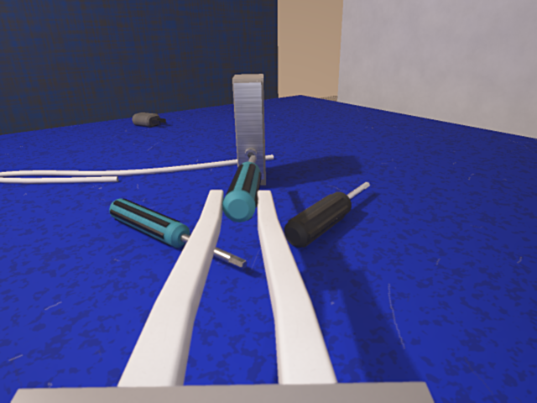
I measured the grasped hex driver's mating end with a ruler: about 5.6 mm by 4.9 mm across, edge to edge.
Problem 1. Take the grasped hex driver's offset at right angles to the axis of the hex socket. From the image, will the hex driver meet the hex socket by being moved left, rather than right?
Yes
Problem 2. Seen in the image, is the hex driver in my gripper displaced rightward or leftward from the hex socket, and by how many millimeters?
Rightward, 2.3 mm
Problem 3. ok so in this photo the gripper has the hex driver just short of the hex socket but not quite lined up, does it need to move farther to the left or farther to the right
farther to the left
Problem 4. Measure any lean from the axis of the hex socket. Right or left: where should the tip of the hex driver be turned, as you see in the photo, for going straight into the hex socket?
left
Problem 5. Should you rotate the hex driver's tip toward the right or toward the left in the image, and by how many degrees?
Toward the left, 2°
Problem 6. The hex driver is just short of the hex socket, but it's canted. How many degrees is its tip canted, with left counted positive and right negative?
-2°
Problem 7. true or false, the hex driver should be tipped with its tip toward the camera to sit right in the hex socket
true
